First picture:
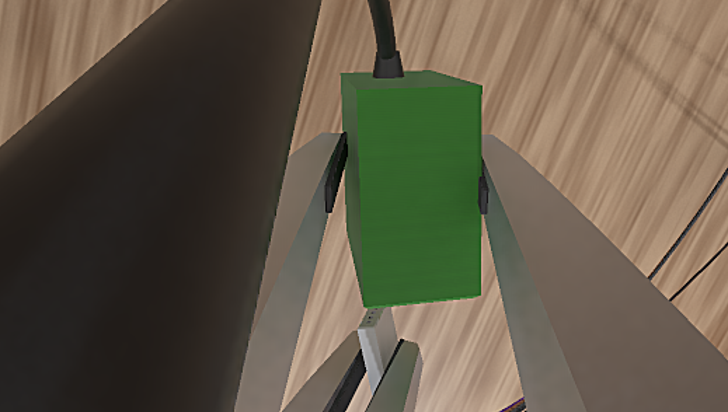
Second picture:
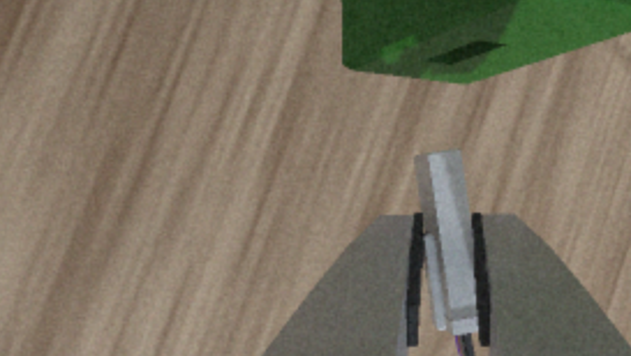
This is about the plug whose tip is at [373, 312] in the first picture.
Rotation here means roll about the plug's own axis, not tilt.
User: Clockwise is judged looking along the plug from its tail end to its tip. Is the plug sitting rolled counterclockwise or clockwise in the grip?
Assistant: clockwise
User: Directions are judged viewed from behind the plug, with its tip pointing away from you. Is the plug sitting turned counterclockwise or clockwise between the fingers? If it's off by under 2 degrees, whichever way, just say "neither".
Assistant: clockwise
